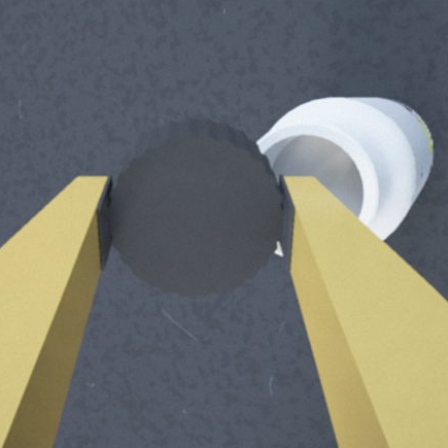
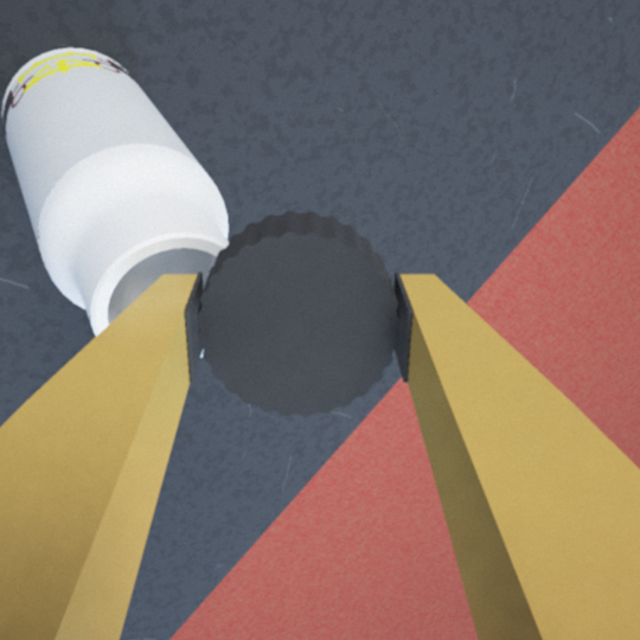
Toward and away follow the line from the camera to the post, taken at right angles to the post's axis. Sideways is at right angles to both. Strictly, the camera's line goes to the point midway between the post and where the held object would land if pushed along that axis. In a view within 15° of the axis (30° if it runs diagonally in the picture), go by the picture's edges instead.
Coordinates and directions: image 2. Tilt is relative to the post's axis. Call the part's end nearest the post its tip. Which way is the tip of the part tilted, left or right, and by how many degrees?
Right, 16 degrees
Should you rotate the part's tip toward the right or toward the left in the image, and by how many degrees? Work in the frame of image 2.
Toward the left, 16°
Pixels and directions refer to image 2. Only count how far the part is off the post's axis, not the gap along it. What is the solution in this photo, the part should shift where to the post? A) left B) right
A
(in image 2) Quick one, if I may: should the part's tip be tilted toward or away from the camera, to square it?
Toward
